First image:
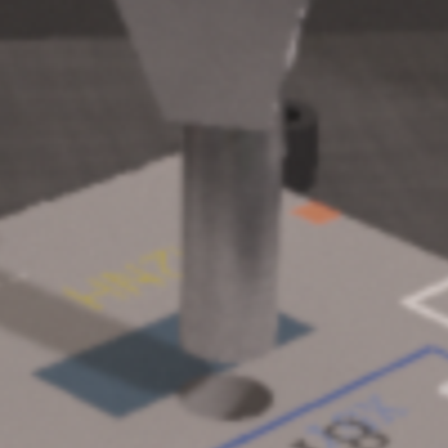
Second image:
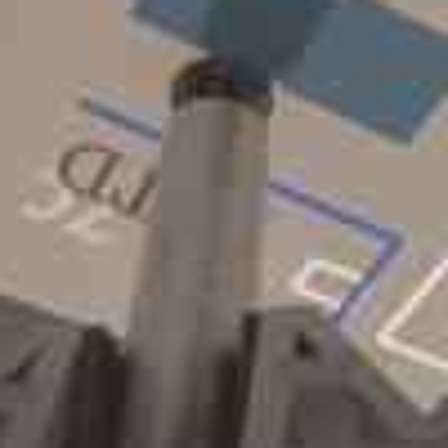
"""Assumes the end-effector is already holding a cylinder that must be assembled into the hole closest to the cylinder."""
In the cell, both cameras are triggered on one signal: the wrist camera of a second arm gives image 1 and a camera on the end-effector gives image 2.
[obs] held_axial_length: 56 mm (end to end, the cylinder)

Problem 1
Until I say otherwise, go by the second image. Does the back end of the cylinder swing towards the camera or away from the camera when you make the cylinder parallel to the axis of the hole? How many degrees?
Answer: 0.0 degrees
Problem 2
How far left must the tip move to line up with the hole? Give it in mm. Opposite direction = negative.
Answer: 0
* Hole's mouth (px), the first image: [225, 397]
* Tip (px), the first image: [227, 339]
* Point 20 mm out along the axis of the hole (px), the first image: [229, 263]
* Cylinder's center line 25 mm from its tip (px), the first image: [232, 166]
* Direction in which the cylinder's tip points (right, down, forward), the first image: [-0.11, 0.84, 0.52]
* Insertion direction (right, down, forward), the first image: [-0.11, 0.84, 0.52]
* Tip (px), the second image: [217, 141]
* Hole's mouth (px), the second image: [222, 98]
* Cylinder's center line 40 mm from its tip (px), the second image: [184, 394]
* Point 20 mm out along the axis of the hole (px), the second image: [209, 200]
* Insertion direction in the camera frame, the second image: [-0.06, -0.66, 0.75]
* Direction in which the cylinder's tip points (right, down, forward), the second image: [-0.06, -0.66, 0.75]
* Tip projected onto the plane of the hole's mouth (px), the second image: [222, 99]
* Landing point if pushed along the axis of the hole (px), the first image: [226, 397]
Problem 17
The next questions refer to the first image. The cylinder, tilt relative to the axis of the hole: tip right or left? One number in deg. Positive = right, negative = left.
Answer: 0.0
